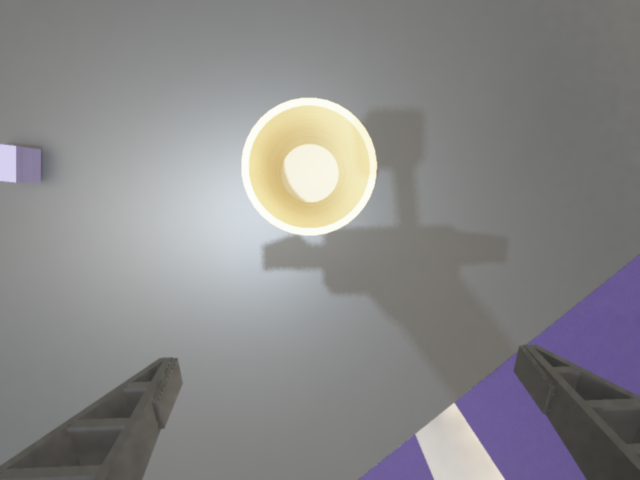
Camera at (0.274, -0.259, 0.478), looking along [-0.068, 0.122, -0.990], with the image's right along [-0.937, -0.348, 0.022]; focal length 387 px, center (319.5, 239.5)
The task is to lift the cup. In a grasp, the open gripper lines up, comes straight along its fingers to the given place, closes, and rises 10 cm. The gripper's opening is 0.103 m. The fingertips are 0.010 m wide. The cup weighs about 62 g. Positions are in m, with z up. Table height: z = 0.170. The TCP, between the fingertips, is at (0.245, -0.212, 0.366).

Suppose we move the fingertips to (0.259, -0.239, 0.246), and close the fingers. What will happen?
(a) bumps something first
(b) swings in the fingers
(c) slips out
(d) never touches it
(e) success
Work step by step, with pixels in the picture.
Open fingertips: (238, 228) and (409, 223)
Their height above the table: 0.076 m
Way in: clear.
The fingers overlap it by 0.018 m from their tips.
They meet a corner or a slope.
That's too steep for friction to hold.
Answer: c
